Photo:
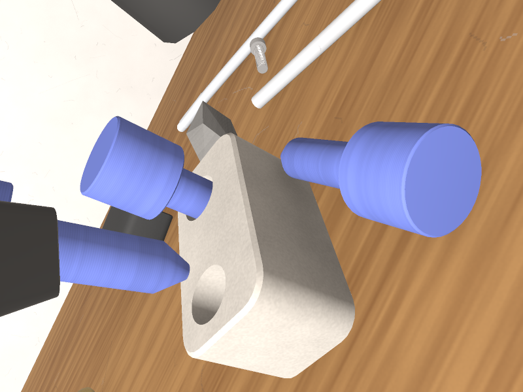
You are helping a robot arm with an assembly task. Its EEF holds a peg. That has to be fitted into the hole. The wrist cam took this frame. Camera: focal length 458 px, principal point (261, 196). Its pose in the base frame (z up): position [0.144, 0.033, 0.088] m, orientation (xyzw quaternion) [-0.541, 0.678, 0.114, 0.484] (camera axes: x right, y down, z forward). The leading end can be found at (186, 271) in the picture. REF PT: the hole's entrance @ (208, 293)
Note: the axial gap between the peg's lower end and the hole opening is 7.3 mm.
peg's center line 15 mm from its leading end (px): (127, 261)
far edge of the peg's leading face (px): (182, 270)
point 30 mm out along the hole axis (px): (93, 258)
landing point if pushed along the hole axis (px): (210, 279)
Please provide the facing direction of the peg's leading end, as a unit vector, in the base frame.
[0.12, -0.08, -0.99]
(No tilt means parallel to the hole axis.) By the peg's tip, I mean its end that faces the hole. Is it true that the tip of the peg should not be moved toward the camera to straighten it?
Yes
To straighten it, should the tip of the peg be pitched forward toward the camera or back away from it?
The tip should be pitched back away from the camera.
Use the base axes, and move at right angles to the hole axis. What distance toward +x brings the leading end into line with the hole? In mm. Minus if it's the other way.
-3.7
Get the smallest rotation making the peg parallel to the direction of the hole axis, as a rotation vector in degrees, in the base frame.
[5, 7, 0]
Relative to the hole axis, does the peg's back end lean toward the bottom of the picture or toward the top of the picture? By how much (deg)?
8° down
